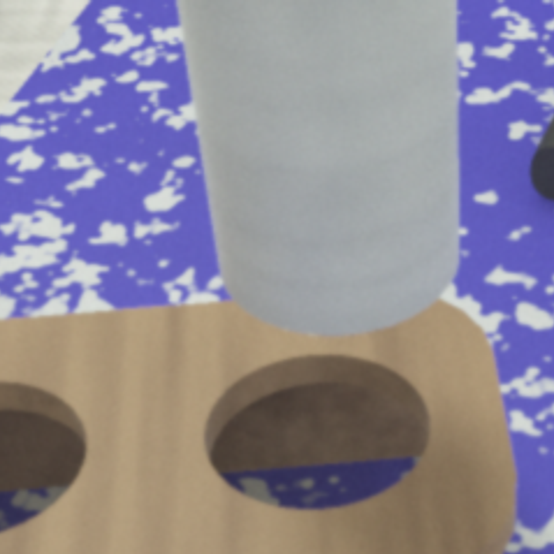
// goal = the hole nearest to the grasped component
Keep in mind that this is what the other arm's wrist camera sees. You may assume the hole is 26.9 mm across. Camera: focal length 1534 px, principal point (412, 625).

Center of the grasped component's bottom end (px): (339, 260)
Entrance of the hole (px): (317, 428)
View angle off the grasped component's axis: 53°
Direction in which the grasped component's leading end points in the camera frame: [0.03, 0.63, 0.77]
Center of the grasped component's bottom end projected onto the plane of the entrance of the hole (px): (352, 415)
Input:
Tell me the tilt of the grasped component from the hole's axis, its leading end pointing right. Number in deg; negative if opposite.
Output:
0
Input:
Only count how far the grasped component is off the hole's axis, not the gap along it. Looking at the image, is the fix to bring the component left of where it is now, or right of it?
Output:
The fix is to bring it left.
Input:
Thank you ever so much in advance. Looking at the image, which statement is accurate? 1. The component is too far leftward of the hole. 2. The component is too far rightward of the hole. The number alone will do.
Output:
2
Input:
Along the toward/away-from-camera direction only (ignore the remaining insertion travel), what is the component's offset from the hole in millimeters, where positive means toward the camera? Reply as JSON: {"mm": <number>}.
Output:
{"mm": -1.8}
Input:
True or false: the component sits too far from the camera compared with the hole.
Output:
True
